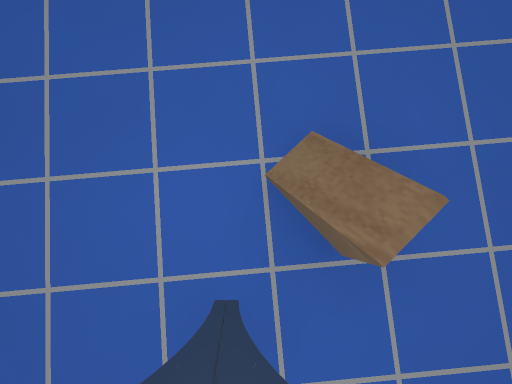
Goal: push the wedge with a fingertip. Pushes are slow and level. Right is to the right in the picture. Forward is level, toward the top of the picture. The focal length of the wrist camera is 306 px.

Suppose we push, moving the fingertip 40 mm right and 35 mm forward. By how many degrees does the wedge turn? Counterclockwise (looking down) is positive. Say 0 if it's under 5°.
0

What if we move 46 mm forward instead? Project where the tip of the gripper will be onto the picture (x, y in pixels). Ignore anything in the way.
(228, 185)
